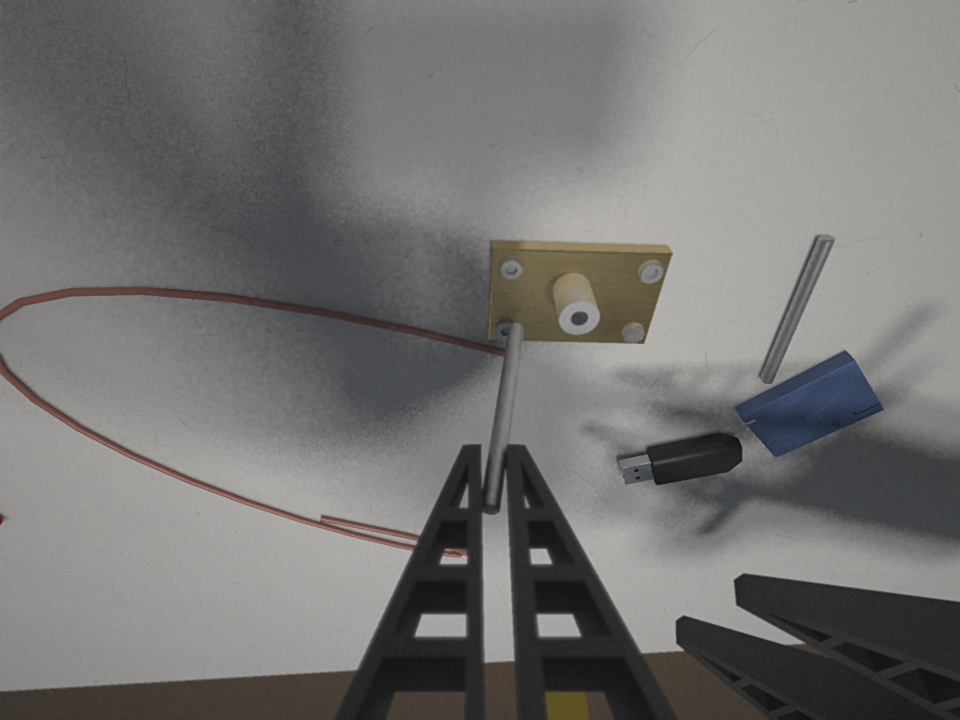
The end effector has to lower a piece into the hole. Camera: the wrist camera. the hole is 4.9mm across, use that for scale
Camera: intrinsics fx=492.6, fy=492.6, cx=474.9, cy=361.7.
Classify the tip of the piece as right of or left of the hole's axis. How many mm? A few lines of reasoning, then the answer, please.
Tip at [516, 327], hole at [579, 318]
Gap along the axis ≈ 1.4 mm
Pushed straight in, it lands at [516, 325]
Its miss has a component of 63.4 px left
Scale that way ≈ 3.6 px/mm
Offset = 63.4 / 3.6 = 17.6 mm
=> left, 17.6 mm
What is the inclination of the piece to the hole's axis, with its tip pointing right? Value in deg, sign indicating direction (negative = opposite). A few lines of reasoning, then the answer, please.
Tip at [516, 327]
50 mm back along its center line: [493, 485]
If it were straight, that would be at [531, 472]
The difference has a component of 41.5 px left
At about 4.8 px/mm, that's 41.5 / 4.8 = 8.6 mm
Its back end leans asin(8.6 / 50) = 10° that way, so its tip points right
=> 10
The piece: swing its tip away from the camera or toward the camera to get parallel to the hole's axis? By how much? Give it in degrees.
away, 4°
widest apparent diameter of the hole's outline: 18 px
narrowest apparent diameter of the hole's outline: 14 px
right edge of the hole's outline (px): [588, 316]
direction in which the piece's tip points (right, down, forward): [0.16, -0.71, 0.68]
